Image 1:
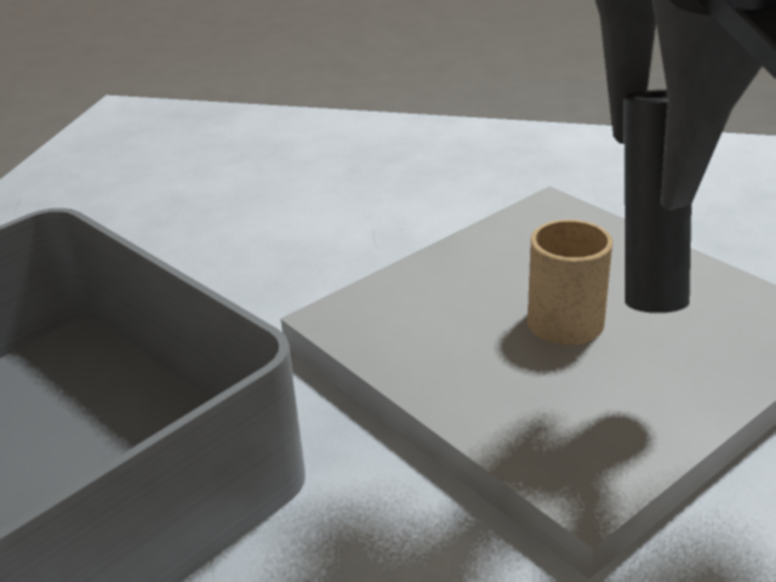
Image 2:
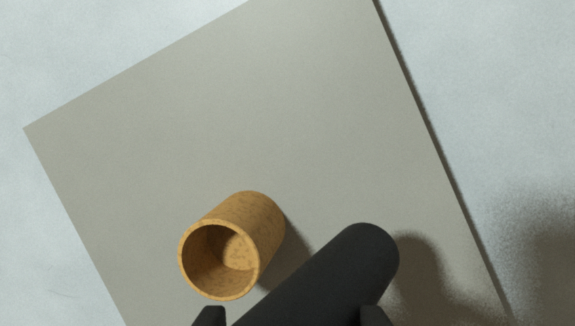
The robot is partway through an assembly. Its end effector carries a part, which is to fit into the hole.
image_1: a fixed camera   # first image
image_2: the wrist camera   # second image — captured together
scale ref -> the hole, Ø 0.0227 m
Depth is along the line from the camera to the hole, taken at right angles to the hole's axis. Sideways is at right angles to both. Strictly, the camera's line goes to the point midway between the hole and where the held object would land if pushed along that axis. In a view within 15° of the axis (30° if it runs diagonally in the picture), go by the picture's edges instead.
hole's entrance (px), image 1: (571, 238)
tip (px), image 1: (656, 301)
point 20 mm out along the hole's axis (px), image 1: (575, 182)
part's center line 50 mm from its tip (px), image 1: (658, 124)
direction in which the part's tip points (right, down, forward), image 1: [0.09, 0.94, 0.34]
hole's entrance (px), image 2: (217, 261)
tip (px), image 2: (366, 255)
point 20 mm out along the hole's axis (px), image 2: (187, 294)
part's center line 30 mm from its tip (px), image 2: (322, 305)
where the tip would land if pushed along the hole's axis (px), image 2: (366, 251)
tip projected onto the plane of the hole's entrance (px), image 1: (656, 308)
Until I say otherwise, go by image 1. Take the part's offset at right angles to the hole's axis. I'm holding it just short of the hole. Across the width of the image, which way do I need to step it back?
To the left.
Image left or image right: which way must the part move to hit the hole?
Image left
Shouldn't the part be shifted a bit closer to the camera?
No
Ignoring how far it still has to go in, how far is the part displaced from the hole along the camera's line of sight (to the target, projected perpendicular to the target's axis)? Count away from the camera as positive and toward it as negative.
-34 mm
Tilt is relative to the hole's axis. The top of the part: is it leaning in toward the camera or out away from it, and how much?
Out away from the camera, 12.9 degrees
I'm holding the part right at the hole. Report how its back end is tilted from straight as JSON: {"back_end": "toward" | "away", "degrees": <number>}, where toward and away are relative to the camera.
{"back_end": "away", "degrees": 12.9}
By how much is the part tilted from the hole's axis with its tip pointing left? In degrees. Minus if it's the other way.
-5.6
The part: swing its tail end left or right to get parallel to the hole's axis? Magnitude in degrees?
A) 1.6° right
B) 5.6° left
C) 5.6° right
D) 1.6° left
C
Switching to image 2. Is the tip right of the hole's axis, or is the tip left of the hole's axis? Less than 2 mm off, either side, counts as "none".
right
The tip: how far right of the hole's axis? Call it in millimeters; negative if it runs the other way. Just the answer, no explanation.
+35
